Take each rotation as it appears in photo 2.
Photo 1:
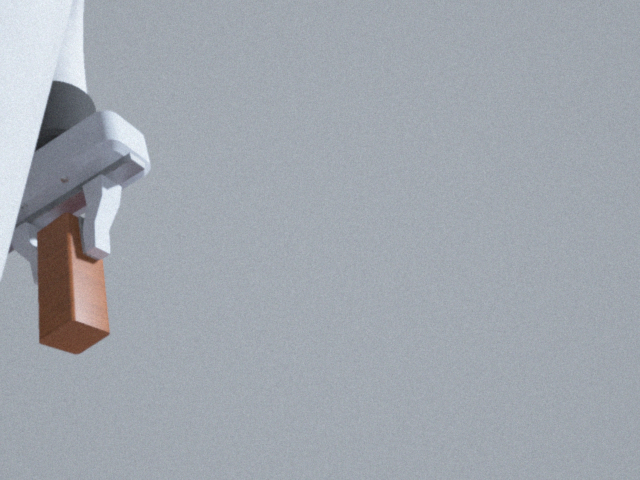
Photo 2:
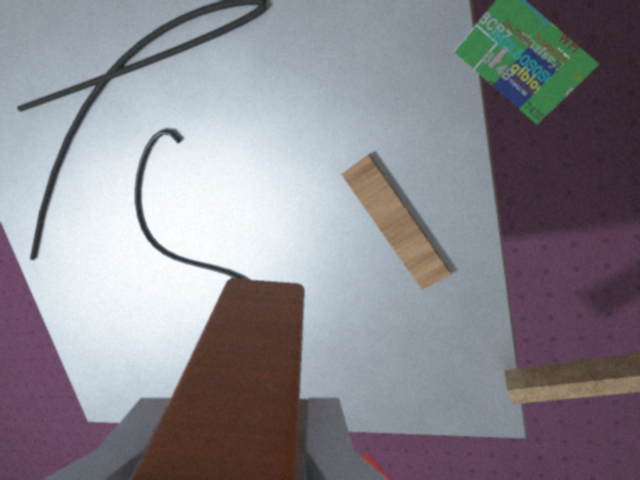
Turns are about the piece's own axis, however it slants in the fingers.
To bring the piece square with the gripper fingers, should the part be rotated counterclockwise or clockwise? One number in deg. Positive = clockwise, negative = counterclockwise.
-5
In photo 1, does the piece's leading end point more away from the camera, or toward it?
toward
